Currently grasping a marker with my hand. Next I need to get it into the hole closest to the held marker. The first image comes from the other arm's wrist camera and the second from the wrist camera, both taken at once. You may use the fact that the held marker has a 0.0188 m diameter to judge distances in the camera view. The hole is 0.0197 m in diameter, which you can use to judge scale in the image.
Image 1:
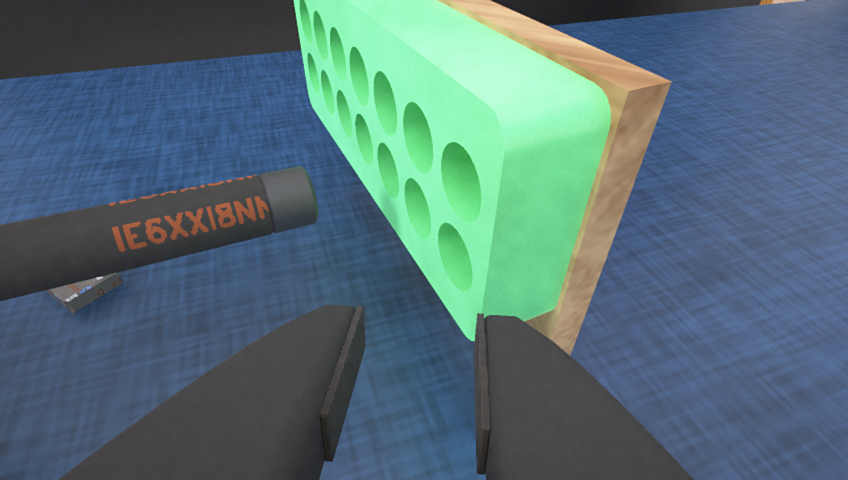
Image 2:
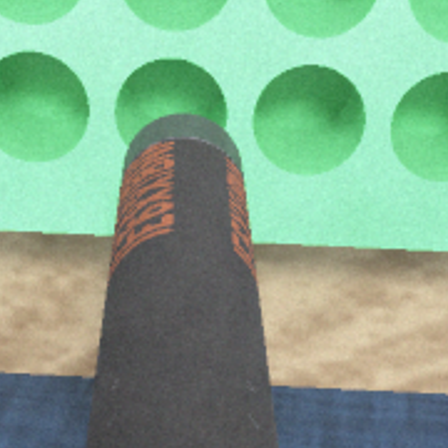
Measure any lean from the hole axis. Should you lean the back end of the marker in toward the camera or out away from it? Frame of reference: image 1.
away
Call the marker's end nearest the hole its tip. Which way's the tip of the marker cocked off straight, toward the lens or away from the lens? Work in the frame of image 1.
Away
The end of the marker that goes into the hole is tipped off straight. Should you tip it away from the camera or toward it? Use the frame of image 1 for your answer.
toward
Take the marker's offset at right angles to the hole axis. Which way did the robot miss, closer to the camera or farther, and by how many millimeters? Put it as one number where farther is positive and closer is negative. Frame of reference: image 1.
-2.5 mm
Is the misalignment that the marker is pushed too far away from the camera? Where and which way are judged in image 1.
No
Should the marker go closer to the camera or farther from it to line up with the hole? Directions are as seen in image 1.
Farther
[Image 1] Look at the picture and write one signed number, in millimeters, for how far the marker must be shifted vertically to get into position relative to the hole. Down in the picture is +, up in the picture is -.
-1.6 mm
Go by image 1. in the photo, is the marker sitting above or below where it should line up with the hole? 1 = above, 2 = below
2
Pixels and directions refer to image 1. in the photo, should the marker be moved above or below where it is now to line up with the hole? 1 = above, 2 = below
1
